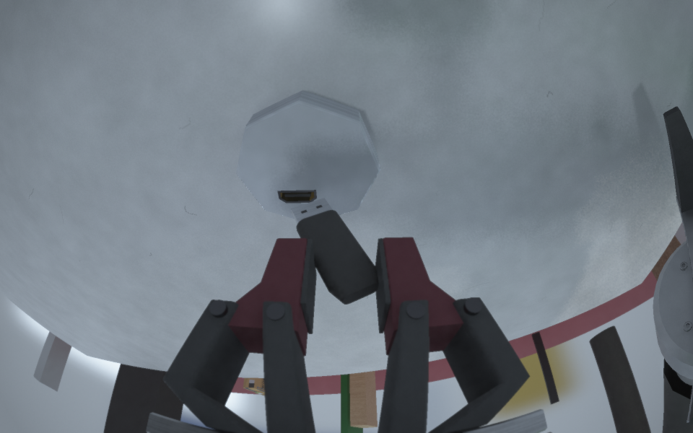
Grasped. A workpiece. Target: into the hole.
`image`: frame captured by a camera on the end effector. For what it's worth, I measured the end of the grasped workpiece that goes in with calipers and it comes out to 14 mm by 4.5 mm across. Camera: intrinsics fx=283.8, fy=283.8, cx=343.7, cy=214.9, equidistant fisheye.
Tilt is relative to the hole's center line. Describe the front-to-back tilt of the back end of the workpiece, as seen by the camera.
Leaning toward the camera

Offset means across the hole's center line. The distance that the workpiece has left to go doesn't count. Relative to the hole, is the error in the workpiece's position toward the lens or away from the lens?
Toward the lens

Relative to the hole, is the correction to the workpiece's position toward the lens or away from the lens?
Away from the lens

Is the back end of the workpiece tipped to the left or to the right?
right

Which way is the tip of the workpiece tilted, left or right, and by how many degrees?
Left, 25.2 degrees

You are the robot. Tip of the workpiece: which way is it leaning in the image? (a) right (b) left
b

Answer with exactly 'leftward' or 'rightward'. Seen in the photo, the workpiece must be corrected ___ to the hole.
leftward

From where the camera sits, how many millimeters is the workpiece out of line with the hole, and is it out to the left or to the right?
5.0 mm, to the right

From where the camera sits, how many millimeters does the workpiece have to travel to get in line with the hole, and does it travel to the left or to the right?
5.0 mm, to the left
